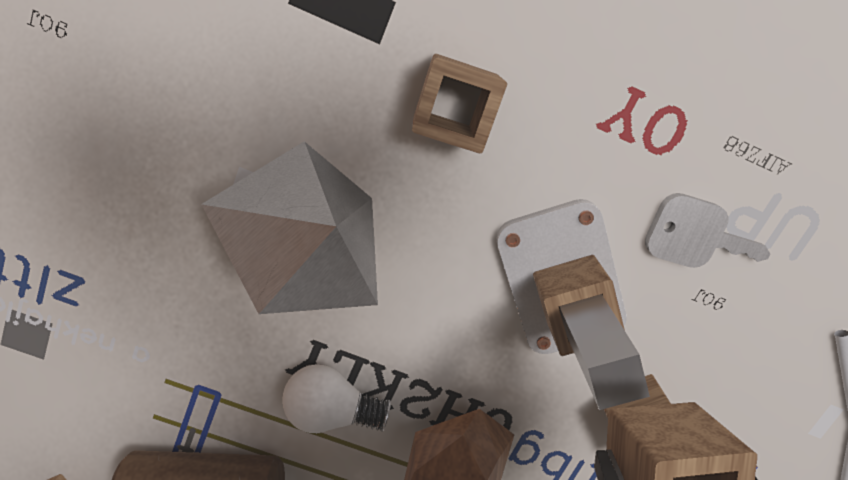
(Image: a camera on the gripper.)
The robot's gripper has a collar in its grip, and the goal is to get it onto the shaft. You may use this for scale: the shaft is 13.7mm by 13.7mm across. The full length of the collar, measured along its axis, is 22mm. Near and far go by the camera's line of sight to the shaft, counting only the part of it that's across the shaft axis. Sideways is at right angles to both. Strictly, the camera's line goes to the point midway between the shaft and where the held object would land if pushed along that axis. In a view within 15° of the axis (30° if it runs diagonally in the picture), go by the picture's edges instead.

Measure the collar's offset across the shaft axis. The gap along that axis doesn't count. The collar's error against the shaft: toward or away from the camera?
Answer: Away
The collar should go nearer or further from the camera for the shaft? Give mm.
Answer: Nearer, 6.0 mm.
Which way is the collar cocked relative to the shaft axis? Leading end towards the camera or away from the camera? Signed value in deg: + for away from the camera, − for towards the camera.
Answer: 2.4
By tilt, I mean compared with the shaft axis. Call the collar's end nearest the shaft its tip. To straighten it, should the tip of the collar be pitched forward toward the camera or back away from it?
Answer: The tip should be pitched forward toward the camera.
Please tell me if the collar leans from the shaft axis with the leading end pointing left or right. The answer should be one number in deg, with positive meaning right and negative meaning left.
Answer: -11.0
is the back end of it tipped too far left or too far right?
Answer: right
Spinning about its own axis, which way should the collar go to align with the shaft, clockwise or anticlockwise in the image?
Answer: It should go anticlockwise.
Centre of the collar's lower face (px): (649, 446)
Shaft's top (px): (619, 382)
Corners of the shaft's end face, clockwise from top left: (587, 368), (639, 354), (649, 396), (599, 410)
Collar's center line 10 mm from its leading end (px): (672, 471)
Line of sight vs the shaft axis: 37.3°
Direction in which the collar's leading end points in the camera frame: [-0.14, -0.22, 0.96]
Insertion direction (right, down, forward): [0.00, -0.35, 0.94]
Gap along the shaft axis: 18.4 mm
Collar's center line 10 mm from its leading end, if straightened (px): (664, 476)
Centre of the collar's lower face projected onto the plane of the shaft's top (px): (625, 400)
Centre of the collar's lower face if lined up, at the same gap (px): (642, 427)
